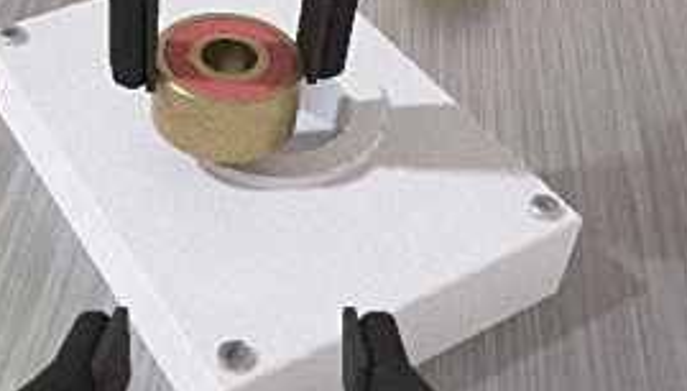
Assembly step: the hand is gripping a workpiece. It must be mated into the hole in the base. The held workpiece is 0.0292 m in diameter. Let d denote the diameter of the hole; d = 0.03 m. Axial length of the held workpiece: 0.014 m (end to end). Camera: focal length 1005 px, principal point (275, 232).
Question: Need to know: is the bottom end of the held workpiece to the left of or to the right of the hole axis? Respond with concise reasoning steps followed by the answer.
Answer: Bottom at (223, 113), hole at (279, 103)
Gap along the axis ≈ 5.2 mm
Pushed straight in, it lands at (223, 132)
Its miss has a component of 54.9 px to the left
Scale that way ≈ 4.85 px/mm
Offset = 54.9 / 4.85 = 11.3 mm
Final answer: Left
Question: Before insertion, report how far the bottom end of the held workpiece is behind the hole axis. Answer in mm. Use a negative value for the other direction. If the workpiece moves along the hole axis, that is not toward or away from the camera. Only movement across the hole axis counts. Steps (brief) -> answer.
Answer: Bottom at (223, 113), hole at (279, 103)
Gap along the axis ≈ 5.2 mm
Pushed straight in, it lands at (223, 132)
Its miss has a component of 30.2 px toward the viewer
Scale that way ≈ 3.24 px/mm
Offset = 30.2 / 3.24 = 9.3 mm
Final answer: -9.3
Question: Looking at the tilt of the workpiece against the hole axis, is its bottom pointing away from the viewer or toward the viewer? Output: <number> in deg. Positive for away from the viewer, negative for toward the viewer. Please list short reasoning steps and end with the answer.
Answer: If it were straight, the workpiece would be seen about 49° from end-on
It's seen about 51° from end-on
Its rear end leans 51 - 49 = 2° away from the viewer, so its bottom points toward the viewer
Final answer: -2
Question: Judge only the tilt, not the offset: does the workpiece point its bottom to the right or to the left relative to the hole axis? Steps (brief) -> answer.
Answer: Bottom at (223, 113)
10 mm back along its center line: (227, 72)
If it were straight, that would be at (222, 73)
The difference has a component of 4.7 px to the right
At about 5.21 px/mm, that's 4.7 / 5.21 = 0.9 mm
Its rear end leans asin(0.9 / 10) = 5° that way, so its bottom points to the left
Final answer: Left
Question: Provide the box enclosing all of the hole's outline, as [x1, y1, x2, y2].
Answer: [208, 58, 350, 151]
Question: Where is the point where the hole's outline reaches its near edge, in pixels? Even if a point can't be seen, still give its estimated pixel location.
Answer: (280, 152)
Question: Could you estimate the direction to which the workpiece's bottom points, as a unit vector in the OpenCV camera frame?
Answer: [-0.11, 0.69, 0.72]
